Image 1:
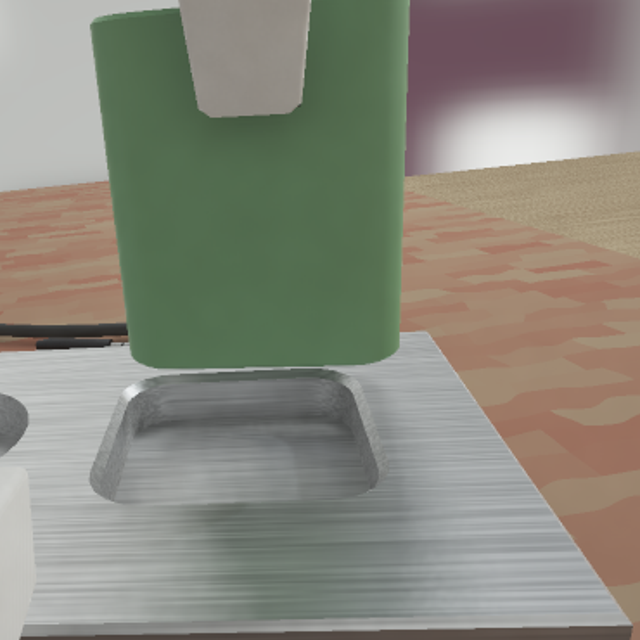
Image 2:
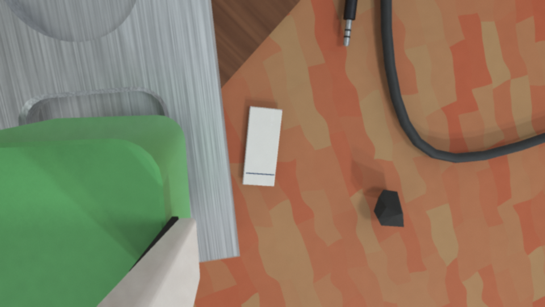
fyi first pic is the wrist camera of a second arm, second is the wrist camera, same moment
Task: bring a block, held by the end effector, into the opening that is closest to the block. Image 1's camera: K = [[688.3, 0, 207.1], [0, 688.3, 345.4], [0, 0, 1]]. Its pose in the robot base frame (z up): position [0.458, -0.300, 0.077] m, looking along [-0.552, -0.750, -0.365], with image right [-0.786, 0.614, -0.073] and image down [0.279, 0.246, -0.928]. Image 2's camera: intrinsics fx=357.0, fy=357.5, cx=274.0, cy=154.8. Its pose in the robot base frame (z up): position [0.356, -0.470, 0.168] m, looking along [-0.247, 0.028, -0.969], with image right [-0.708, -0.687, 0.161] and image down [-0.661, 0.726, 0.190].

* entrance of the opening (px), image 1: (237, 425)
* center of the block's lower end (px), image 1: (265, 321)
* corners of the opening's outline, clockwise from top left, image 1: (133, 379), (347, 369), (389, 491), (88, 501)
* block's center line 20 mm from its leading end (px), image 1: (261, 236)
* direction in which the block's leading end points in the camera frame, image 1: [0.07, 0.93, 0.37]
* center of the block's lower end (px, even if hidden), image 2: (116, 186)
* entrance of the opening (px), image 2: (103, 160)
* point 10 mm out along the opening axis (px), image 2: (96, 164)
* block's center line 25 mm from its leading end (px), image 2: (96, 207)
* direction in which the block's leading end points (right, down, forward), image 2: [-0.16, -0.19, 0.97]
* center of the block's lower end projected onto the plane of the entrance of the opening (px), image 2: (129, 173)
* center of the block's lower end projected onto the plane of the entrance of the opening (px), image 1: (269, 404)
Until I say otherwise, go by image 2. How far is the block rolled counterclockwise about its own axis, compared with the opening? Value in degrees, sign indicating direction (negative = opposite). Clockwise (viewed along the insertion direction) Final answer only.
-4
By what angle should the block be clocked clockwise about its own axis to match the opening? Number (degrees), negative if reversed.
-4
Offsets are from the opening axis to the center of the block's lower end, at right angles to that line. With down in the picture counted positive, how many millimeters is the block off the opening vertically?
6.7 mm
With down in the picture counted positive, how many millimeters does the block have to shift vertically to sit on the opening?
-6.7 mm
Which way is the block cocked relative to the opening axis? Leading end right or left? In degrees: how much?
0 deg
